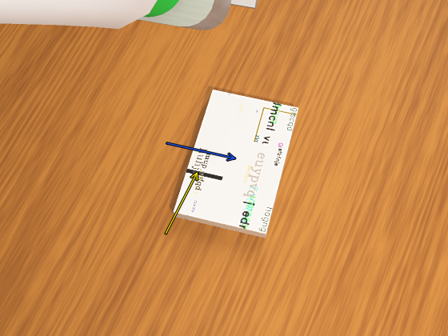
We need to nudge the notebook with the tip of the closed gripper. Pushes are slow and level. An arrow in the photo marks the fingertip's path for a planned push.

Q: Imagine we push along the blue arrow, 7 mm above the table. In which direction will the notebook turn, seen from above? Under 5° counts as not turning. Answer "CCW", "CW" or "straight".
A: straight
